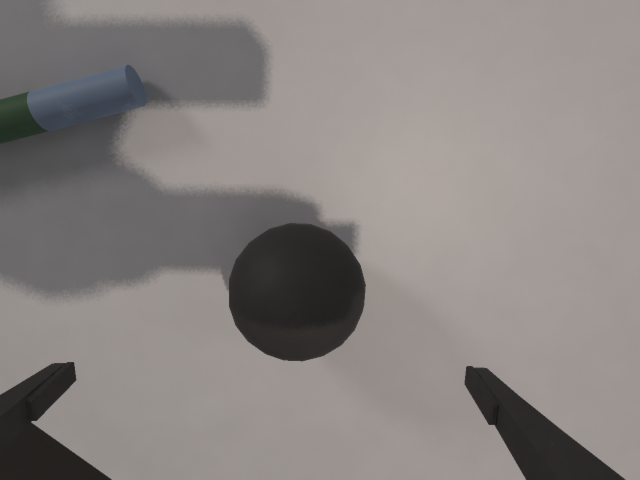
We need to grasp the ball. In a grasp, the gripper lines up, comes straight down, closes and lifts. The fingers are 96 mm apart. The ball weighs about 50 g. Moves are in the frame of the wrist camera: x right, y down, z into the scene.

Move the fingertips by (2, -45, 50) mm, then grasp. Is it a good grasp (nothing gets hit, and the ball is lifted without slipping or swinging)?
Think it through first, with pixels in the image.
Open fingertips: (160, 205) and (424, 209)
Their height above the table: 35 mm
Way in: clear.
Between the pads: nothing. They close 7 mm to the side of it.
Answer: No.
